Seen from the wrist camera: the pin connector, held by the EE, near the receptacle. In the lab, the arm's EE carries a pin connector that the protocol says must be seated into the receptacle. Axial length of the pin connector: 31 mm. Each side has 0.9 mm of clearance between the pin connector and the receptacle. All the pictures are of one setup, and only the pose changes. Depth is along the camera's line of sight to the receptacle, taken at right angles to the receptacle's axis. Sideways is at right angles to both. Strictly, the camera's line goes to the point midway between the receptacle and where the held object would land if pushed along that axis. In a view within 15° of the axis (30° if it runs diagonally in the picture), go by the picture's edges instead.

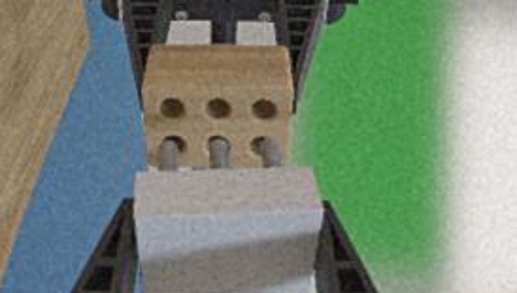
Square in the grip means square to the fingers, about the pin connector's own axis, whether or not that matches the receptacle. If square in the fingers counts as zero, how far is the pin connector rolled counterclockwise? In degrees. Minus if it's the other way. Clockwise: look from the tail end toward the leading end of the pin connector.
-0.6
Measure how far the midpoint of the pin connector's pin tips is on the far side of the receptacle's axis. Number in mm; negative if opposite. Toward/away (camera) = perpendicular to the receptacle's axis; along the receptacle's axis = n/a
-3.0
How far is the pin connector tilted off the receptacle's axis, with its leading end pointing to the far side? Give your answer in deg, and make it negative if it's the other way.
1.3
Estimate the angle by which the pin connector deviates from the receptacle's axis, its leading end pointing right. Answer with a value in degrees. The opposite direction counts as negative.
-4.9

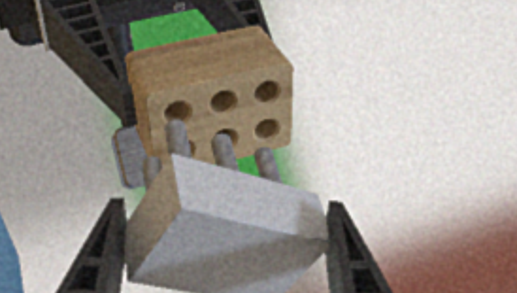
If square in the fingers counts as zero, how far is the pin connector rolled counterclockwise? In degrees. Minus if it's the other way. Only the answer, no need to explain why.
-29.8
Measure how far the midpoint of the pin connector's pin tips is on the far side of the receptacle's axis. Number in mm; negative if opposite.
-4.7
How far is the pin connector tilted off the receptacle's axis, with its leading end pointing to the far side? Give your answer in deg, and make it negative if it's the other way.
-3.2
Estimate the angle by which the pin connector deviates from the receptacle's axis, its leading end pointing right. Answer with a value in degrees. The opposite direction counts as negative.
11.2

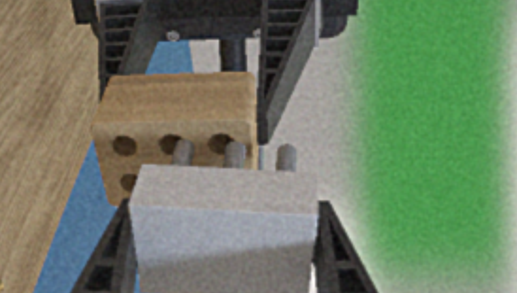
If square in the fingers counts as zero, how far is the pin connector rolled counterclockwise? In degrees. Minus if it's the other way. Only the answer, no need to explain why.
1.2
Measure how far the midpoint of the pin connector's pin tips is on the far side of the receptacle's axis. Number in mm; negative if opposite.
-4.2
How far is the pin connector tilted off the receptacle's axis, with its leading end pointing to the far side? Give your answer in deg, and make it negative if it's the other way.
2.9
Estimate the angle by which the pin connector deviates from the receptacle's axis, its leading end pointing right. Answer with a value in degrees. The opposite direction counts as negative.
2.0

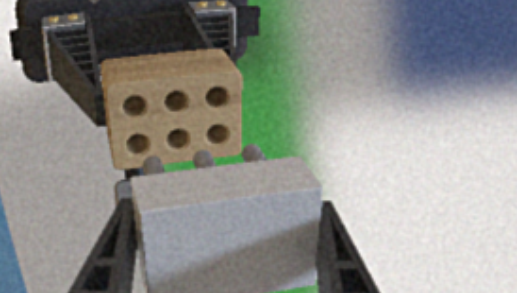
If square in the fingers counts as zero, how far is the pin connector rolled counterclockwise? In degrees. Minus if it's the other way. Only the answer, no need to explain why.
1.5
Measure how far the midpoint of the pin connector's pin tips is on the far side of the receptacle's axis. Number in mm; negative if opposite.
0.0
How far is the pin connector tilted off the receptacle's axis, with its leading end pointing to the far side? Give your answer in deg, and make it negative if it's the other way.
0.2
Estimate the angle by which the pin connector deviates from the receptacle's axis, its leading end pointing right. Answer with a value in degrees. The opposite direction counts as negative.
0.0

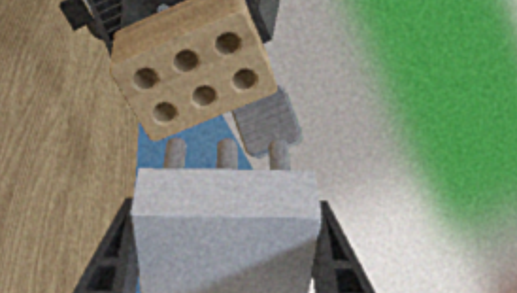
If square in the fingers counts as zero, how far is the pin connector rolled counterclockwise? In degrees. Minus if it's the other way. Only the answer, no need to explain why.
0.0
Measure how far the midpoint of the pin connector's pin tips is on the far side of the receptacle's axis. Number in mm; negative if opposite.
8.1
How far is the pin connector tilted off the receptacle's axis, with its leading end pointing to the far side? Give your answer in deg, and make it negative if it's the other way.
-1.9
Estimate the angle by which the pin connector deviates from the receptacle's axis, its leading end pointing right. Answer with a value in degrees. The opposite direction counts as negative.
5.9

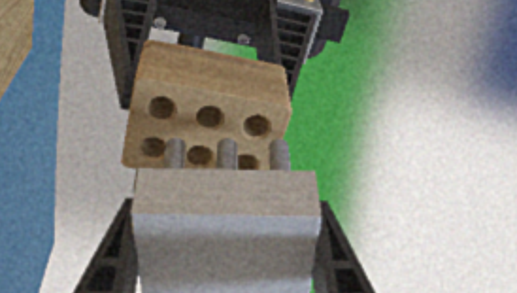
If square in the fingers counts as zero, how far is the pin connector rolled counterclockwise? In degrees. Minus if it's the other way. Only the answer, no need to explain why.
0.0
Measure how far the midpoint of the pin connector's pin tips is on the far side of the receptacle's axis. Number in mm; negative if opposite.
1.1
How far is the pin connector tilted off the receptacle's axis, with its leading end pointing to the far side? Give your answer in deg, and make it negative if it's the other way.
-3.3
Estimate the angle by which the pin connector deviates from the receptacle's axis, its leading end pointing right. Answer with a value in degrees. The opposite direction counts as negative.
0.8

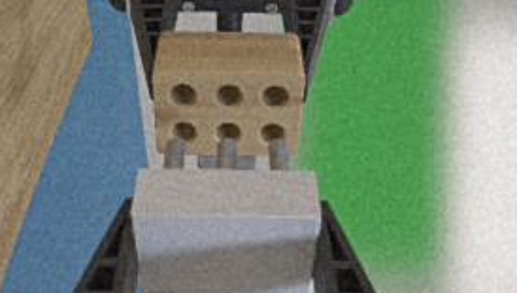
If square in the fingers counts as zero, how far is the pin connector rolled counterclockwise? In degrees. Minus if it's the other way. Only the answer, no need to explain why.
0.0
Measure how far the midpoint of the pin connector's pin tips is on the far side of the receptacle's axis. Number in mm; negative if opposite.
0.0
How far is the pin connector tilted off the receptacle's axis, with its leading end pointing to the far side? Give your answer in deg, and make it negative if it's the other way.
0.0
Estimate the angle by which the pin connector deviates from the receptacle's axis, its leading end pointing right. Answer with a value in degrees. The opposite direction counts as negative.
0.0

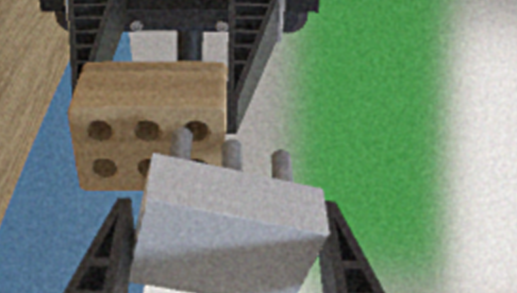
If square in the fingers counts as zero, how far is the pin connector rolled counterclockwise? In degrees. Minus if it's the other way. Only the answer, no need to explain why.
-14.1
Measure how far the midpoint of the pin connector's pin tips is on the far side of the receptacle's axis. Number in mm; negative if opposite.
-4.7
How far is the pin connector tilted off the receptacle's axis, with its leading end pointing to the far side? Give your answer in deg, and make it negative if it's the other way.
0.0
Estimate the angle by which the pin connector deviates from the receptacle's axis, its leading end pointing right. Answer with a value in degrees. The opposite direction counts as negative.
0.0
